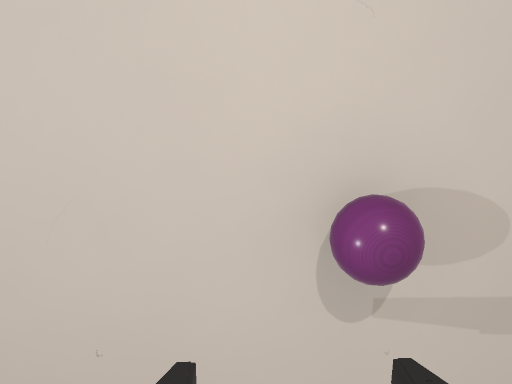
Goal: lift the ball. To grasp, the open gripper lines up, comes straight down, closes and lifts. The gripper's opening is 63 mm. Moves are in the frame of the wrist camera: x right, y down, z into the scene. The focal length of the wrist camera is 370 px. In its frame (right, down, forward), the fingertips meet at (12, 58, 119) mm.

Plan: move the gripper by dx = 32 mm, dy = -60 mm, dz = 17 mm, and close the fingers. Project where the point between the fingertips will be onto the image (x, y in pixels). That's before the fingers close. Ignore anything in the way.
(377, 185)

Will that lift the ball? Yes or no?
No
